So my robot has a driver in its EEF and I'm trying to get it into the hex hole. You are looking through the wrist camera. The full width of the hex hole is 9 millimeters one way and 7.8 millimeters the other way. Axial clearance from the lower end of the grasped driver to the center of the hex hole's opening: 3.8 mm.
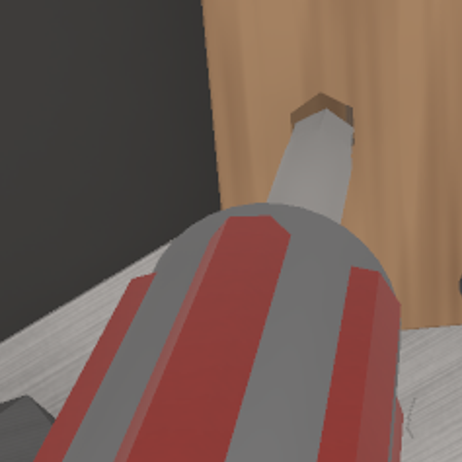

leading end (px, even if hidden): [323, 141]
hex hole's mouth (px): [322, 129]
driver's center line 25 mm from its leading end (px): [305, 204]
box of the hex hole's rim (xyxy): [290, 94, 354, 163]
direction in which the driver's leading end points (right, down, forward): [0.11, -0.52, 0.85]
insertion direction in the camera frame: [-0.05, -0.48, 0.87]
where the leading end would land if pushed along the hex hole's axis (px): [321, 134]
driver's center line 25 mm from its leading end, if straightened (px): [344, 194]
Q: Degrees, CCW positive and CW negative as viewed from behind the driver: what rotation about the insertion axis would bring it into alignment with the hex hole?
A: 8°
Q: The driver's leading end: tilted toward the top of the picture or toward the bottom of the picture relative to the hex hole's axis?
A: up
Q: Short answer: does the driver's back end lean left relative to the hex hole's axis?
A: yes
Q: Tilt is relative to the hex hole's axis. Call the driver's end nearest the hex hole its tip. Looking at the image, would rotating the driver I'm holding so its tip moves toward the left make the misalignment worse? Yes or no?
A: No
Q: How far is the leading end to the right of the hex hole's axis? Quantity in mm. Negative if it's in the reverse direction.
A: -0.2
